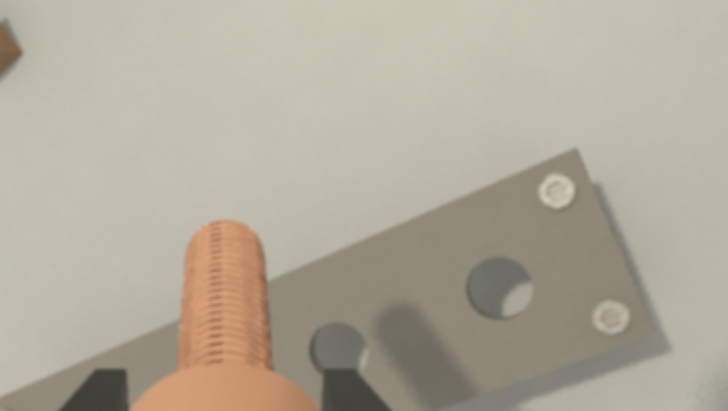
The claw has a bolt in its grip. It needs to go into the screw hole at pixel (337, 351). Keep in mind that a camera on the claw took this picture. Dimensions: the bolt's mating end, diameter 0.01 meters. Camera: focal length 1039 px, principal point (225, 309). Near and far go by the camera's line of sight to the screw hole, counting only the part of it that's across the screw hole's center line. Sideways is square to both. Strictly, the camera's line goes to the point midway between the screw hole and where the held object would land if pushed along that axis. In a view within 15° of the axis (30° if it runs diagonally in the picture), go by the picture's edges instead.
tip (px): (225, 254)
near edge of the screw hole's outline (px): (363, 337)
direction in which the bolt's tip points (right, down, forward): [0.00, -0.48, 0.88]
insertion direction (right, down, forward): [0.35, -0.17, 0.92]
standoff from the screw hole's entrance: 67.0 mm
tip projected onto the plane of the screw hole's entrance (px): (352, 211)
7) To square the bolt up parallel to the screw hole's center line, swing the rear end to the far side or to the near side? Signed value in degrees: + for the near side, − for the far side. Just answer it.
-7
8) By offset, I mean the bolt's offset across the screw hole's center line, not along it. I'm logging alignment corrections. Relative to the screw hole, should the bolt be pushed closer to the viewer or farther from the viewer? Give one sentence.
It should be pushed farther from the viewer.
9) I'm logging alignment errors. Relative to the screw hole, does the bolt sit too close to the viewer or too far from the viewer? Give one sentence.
It sits too close to the viewer.
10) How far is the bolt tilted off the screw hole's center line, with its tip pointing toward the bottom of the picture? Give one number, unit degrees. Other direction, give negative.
-27
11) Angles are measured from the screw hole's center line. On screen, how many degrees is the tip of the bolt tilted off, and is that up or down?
27°, up
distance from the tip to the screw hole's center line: 26.6 mm
